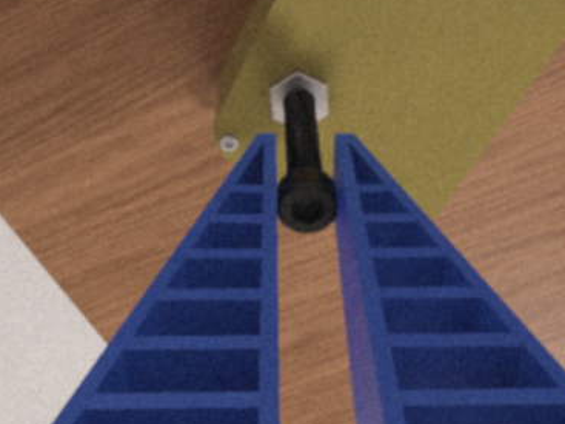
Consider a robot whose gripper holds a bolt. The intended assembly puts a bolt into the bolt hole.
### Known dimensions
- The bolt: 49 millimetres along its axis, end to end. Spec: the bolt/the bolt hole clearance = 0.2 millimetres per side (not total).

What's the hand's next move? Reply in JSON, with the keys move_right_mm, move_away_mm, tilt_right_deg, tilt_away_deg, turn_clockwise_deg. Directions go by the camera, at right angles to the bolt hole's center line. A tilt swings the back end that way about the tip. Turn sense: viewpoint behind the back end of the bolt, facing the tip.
{"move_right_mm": 0.0, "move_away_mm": -0.1, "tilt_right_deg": 0, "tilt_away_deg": 0, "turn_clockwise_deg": 0}

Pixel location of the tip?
(299, 103)

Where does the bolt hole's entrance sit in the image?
(299, 103)

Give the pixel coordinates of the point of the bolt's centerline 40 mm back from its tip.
(305, 187)

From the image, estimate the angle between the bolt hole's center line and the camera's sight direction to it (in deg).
26 degrees

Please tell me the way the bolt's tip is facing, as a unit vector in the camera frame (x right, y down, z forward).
[-0.03, -0.55, 0.84]

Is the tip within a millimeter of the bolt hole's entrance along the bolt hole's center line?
yes

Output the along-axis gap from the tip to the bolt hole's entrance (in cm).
0.02 cm

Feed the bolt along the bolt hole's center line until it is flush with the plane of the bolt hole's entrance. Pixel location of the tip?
(299, 103)

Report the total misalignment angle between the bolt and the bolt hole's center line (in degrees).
0 degrees
